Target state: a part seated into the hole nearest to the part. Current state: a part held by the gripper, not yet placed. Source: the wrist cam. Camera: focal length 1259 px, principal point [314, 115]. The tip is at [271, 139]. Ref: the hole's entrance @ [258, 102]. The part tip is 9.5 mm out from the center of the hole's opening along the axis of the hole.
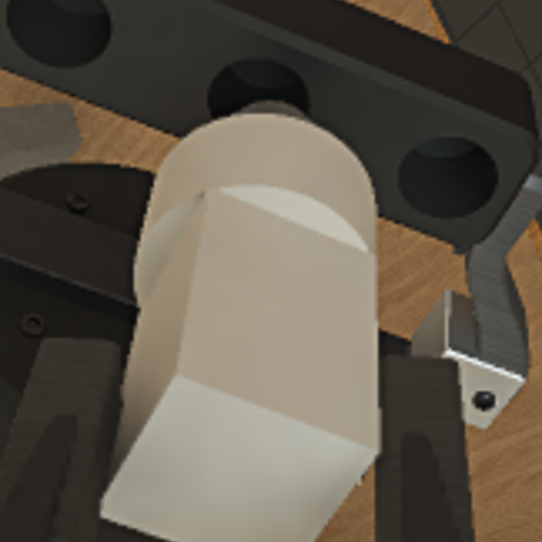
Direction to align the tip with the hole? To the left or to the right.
Left
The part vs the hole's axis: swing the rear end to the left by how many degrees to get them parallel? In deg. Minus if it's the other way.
1
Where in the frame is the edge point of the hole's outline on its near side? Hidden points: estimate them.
[266, 58]
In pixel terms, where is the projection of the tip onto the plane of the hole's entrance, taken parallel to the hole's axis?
[276, 106]
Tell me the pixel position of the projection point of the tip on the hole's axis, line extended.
[252, 135]
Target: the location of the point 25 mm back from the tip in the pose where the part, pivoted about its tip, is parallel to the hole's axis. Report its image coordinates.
[255, 240]
